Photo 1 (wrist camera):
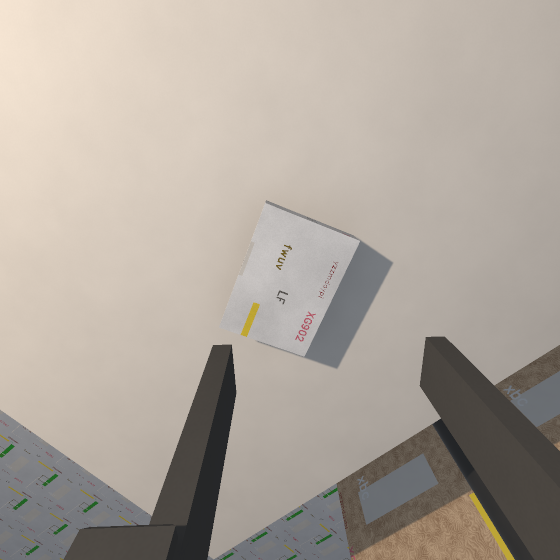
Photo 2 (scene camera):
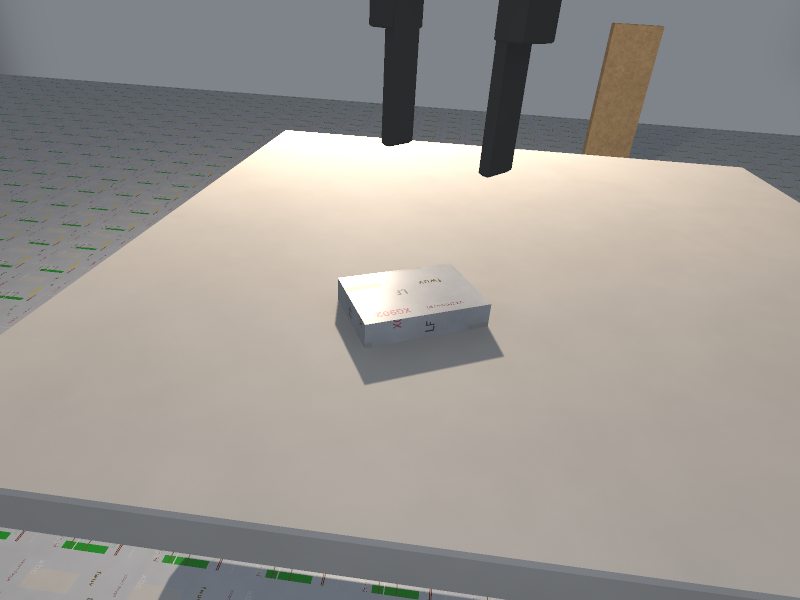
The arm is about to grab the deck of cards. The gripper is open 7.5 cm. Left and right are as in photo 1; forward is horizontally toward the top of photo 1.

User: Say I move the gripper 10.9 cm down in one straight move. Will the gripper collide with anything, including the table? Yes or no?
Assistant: Yes

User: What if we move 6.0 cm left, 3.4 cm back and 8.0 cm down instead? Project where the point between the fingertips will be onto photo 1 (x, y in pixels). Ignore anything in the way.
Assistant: (218, 338)

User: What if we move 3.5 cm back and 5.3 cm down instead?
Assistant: (311, 362)

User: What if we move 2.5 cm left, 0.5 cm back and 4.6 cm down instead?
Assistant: (268, 322)

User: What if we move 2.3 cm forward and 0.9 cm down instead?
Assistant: (326, 301)
